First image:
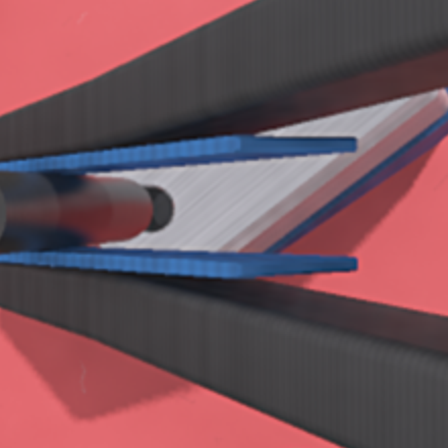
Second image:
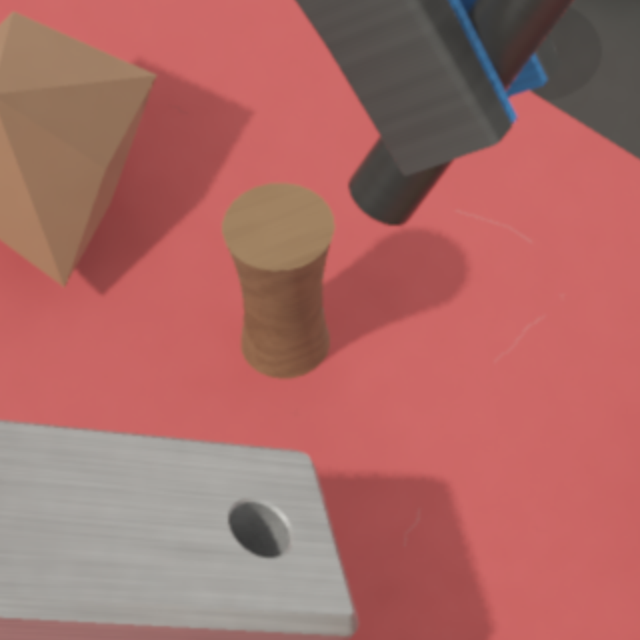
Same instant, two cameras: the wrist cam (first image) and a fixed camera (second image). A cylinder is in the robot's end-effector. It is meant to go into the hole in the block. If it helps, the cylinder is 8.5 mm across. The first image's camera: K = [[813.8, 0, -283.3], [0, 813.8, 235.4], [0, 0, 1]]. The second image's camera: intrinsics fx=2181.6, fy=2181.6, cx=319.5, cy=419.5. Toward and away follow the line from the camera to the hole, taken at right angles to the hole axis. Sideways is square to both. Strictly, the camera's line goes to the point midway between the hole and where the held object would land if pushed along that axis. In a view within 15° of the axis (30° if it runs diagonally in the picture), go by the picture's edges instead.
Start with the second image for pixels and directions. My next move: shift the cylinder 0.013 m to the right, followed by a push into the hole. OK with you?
Yes. It's already straight, so go ahead.
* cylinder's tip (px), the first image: (117, 209)
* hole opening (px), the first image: (146, 209)
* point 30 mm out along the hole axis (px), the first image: (87, 211)
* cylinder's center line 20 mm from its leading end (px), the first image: (54, 211)
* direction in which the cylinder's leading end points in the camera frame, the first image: [0.70, -0.03, 0.71]
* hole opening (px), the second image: (261, 528)
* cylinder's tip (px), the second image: (380, 198)
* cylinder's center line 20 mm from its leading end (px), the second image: (466, 78)
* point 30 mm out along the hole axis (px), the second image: (367, 393)
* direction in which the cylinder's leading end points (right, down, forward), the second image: [-0.46, 0.59, 0.67]
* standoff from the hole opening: 0.055 m
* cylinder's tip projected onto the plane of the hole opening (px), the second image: (183, 469)
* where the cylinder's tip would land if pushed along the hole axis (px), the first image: (225, 207)
